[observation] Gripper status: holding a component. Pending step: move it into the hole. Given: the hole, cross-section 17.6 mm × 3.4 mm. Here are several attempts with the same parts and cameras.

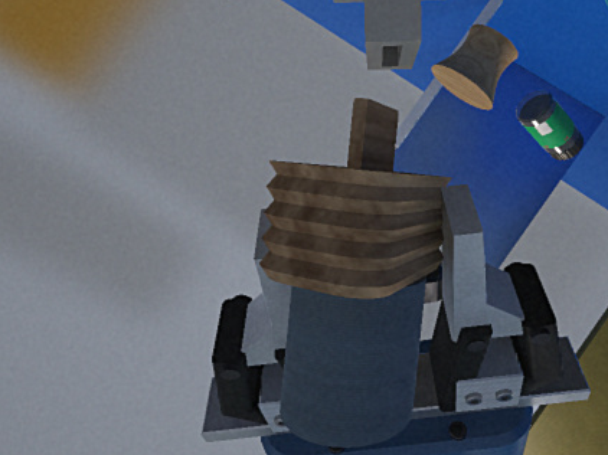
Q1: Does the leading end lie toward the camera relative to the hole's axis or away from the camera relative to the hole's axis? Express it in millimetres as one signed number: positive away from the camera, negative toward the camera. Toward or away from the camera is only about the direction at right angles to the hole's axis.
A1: 6.4
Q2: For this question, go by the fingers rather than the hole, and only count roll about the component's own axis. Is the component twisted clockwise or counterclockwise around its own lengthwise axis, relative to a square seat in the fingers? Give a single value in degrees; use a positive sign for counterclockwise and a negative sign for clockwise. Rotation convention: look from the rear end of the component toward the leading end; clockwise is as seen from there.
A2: 22.8
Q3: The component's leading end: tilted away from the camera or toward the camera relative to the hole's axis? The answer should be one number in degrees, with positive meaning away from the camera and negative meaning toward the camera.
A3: -0.2
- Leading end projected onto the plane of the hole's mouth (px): [377, 64]
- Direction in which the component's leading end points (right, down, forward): [0.10, -0.99, -0.03]

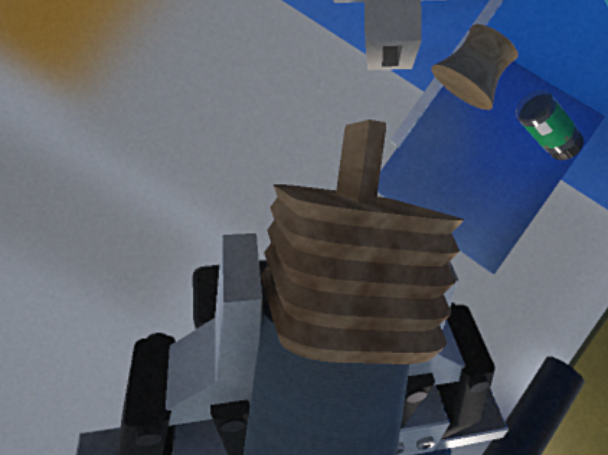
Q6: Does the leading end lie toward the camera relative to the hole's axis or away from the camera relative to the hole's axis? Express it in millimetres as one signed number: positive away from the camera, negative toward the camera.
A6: -7.6
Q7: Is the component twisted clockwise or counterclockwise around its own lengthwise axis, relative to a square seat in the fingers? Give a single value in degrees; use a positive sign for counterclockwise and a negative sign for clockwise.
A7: 0.2
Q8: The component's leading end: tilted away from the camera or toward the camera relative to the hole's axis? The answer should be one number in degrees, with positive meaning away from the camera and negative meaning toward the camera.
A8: 0.5
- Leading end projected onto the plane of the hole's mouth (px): [362, 48]
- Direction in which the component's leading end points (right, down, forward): [0.14, -0.99, -0.02]

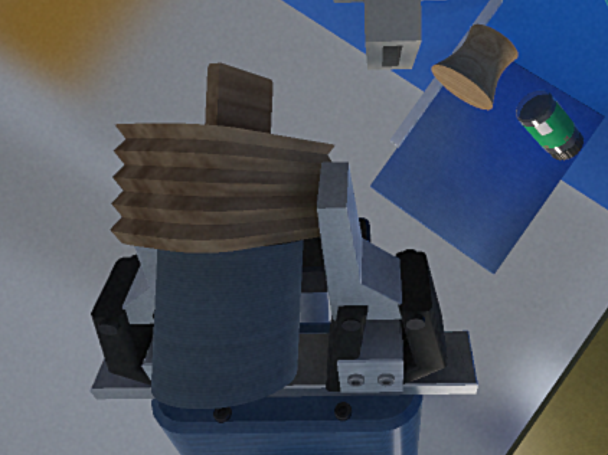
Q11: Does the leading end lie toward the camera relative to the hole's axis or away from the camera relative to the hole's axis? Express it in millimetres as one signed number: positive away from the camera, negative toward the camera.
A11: 10.9
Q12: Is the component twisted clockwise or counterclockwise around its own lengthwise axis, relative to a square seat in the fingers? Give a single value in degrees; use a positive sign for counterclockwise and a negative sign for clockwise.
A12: 24.3
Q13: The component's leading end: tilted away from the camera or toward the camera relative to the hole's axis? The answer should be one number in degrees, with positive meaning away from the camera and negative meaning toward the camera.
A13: 0.8
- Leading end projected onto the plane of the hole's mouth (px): [242, 69]
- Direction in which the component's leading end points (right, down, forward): [0.05, -1.00, 0.00]

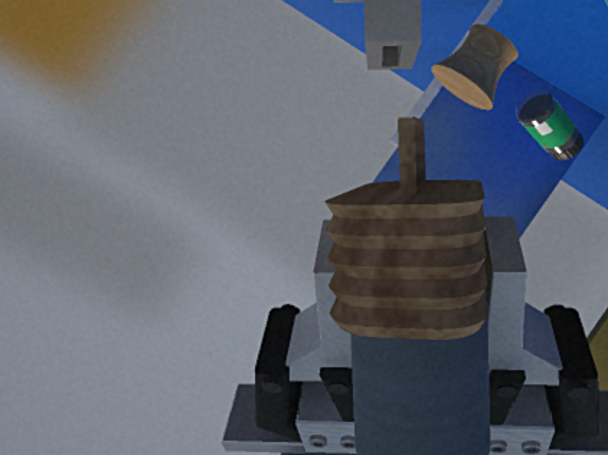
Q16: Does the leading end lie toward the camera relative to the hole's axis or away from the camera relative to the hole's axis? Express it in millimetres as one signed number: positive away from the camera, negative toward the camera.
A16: -0.6
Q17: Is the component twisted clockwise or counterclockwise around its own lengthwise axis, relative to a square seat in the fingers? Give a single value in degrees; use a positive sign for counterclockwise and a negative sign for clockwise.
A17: 6.4
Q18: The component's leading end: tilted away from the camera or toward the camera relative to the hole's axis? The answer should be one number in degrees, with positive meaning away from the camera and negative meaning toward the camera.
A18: -2.9
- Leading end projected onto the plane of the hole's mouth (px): [410, 55]
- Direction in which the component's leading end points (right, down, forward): [-0.04, -1.00, -0.07]

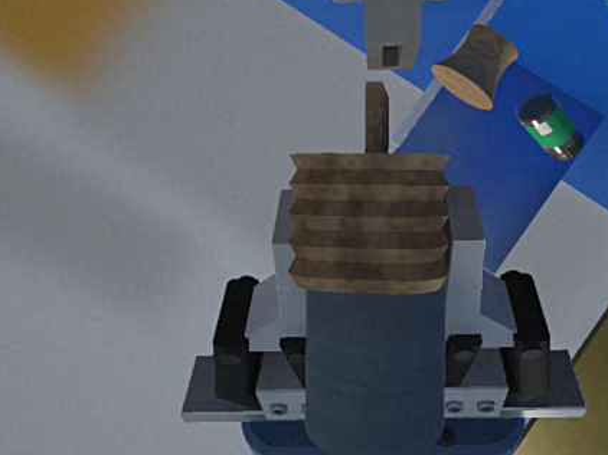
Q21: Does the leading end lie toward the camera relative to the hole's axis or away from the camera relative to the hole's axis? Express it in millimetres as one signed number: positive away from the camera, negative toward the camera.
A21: 0.1
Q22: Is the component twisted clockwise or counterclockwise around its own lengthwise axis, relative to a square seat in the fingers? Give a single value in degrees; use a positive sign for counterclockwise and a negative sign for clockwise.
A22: 5.3
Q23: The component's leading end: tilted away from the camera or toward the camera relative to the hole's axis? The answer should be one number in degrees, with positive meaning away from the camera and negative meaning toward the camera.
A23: 1.3
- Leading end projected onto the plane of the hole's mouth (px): [377, 57]
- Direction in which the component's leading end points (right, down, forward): [0.01, -1.00, 0.00]

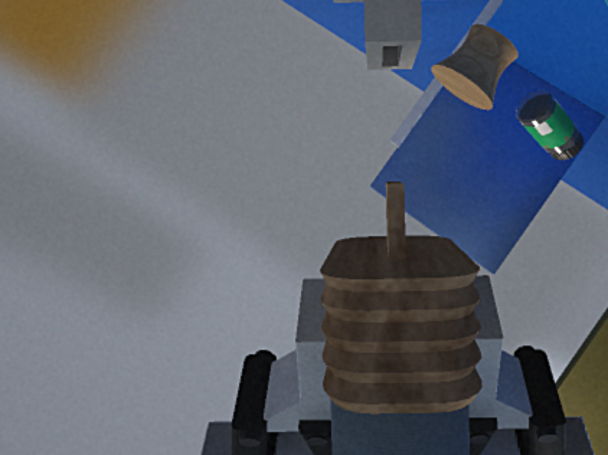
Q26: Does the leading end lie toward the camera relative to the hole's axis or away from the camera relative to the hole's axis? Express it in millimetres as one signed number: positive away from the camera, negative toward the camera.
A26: 0.0
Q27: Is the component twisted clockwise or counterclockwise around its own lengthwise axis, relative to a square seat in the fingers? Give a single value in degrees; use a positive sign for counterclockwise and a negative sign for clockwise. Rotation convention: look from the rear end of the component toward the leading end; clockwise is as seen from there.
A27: 0.0
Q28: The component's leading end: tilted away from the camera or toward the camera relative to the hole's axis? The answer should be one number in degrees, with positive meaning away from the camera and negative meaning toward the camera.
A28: 0.0
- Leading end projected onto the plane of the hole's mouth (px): [391, 57]
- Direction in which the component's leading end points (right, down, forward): [-0.02, -1.00, -0.02]

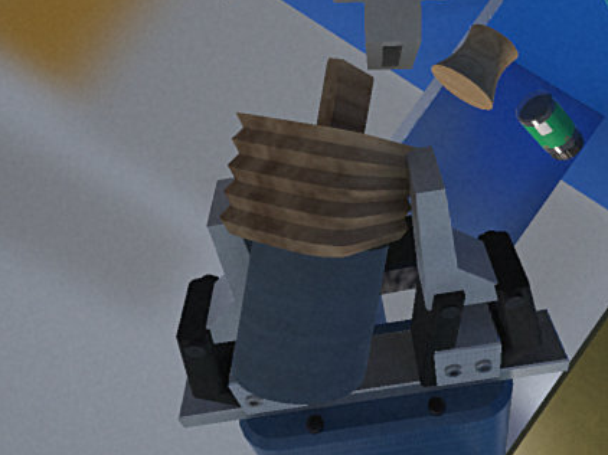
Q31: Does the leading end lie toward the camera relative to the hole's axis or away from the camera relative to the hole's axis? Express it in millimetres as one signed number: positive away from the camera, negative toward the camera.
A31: 5.4
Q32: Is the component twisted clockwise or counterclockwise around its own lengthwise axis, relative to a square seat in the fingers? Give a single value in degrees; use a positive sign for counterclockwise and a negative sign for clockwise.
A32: 21.0
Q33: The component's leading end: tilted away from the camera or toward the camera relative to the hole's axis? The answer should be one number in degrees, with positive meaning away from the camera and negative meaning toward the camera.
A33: -1.9
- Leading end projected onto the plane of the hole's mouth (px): [352, 64]
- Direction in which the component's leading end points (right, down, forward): [0.17, -0.98, -0.06]

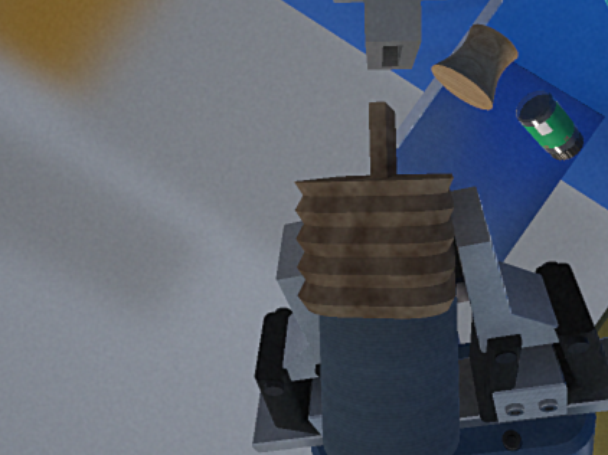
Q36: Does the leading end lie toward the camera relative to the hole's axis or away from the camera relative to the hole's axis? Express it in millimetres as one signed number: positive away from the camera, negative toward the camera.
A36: 0.0
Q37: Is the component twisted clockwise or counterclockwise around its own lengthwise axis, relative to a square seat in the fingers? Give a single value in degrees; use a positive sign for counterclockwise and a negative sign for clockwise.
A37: -0.1
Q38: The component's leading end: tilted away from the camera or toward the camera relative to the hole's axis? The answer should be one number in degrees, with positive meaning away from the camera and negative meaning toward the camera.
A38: -0.3
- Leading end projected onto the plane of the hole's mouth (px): [381, 57]
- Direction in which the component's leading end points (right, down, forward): [-0.03, -1.00, -0.03]
